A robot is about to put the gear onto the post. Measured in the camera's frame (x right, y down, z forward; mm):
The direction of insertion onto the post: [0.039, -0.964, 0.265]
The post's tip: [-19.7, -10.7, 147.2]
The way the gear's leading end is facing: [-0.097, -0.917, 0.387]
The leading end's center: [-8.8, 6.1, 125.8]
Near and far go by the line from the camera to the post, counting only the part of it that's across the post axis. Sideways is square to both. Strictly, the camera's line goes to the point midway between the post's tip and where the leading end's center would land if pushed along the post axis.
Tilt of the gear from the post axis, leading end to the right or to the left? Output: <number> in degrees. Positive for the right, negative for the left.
-7
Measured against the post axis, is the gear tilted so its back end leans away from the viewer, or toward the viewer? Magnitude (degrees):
8 degrees toward
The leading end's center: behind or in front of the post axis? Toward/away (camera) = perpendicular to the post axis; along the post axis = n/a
in front
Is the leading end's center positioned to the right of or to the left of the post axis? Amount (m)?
0.0097 m right
